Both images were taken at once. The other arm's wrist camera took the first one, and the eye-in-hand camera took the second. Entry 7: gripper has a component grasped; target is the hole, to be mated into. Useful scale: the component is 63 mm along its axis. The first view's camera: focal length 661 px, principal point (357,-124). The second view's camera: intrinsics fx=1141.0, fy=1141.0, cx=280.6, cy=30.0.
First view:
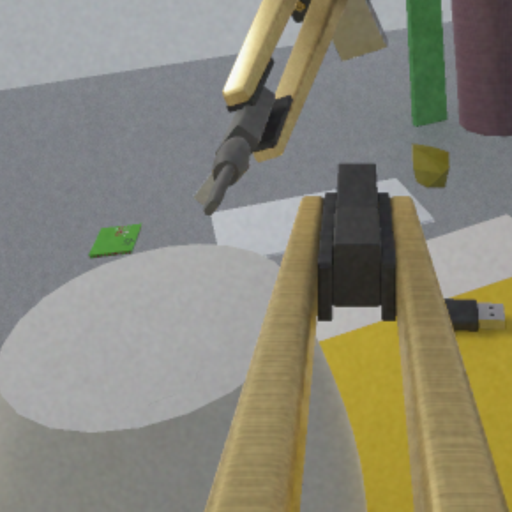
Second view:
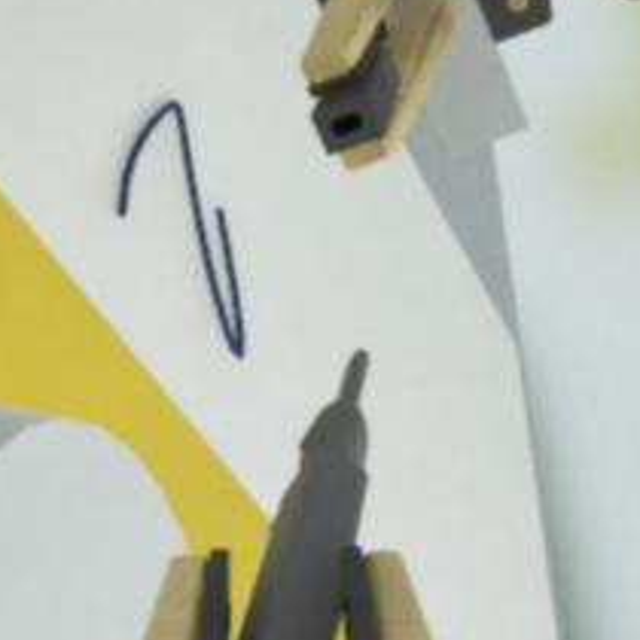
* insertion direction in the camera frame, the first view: [0.00, 0.00, -1.00]
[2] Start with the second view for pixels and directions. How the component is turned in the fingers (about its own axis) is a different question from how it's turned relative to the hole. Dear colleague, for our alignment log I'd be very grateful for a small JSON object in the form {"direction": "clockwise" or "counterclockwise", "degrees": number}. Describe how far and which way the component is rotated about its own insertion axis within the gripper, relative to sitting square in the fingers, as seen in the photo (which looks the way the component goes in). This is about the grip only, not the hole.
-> {"direction": "clockwise", "degrees": 30}
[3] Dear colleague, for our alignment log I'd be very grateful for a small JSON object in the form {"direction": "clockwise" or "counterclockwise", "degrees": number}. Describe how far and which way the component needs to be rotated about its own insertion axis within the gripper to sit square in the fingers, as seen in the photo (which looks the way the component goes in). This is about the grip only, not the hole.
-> {"direction": "counterclockwise", "degrees": 30}
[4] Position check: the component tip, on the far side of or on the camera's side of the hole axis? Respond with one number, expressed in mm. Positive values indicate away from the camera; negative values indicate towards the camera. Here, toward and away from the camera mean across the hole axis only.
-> 28.1
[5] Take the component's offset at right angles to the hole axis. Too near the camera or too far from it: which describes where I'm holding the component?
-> Too far from it.
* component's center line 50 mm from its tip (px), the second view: (290,622)
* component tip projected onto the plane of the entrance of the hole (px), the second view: (368,321)
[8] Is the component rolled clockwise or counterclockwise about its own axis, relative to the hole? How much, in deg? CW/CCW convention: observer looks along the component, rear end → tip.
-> counterclockwise, 37 deg
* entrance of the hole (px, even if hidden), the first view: (357,187)
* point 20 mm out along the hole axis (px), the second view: (323,175)
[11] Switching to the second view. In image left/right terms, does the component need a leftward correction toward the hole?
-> Yes
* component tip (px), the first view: (210,208)
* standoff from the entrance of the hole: 10.6 mm
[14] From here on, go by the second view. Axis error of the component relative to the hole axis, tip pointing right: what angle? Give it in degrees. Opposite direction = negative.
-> 0
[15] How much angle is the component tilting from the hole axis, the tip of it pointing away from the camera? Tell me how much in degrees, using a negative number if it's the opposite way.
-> 0
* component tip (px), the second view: (359,358)
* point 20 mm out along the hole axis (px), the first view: (357,143)
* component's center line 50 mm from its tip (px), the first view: (250,117)
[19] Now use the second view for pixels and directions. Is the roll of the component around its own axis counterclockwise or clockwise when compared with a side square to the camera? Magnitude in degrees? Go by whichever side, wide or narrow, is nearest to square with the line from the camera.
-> clockwise, 17 deg
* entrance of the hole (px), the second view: (346,124)
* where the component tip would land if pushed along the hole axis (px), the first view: (198,237)
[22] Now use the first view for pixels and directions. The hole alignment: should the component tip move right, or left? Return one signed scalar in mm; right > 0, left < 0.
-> 26.3
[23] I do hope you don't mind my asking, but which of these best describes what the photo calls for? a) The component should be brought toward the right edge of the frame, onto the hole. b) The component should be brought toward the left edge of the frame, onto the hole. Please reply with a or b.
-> a
